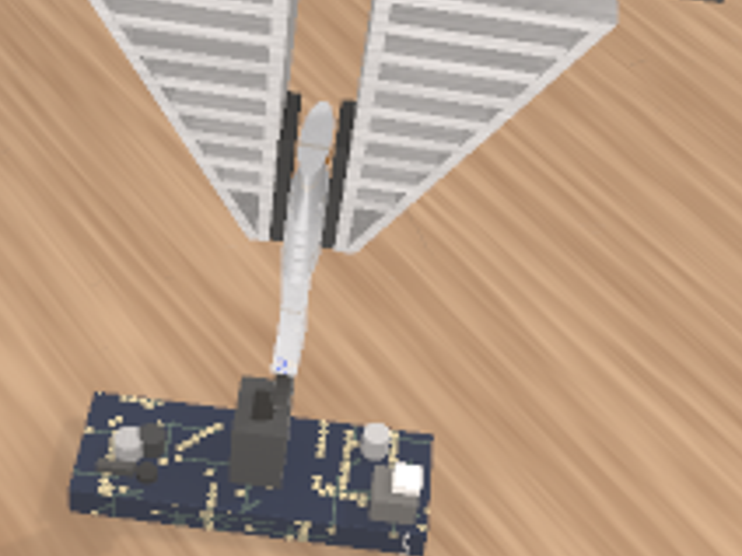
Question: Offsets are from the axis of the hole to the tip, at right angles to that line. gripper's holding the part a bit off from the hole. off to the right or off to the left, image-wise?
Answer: to the right

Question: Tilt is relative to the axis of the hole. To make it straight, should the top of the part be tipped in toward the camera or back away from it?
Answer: It should be tipped 8 degrees back away from the camera.

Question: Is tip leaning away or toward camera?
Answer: away

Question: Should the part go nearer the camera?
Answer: Yes
